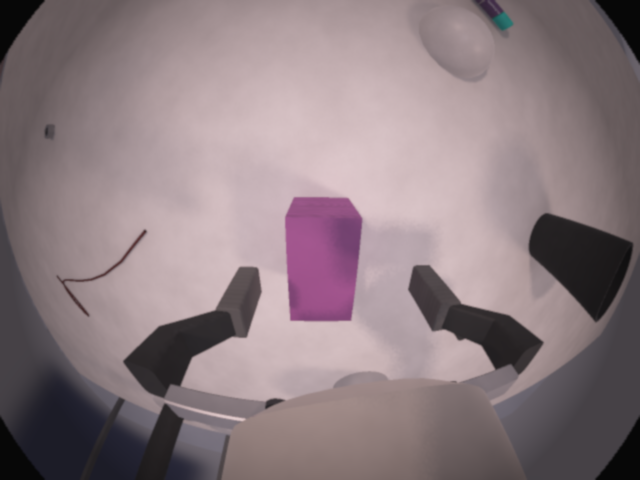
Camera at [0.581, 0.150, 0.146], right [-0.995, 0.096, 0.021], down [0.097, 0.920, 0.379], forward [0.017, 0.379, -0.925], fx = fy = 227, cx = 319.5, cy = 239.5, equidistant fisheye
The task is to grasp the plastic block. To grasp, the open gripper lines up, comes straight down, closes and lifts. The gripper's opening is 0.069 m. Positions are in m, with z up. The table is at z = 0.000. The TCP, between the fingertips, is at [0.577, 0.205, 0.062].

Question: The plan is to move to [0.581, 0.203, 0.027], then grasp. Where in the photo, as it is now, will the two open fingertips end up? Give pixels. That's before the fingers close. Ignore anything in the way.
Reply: [265, 245] and [382, 245]

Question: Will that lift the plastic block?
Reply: Yes.

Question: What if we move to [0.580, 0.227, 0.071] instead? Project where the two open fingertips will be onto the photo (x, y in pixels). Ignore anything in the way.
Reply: [260, 330] and [404, 326]

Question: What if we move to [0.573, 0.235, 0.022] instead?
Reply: [287, 285] and [390, 284]

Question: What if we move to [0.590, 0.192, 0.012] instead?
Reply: [254, 222] and [363, 222]

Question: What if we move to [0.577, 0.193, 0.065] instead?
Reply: [252, 261] and [415, 260]
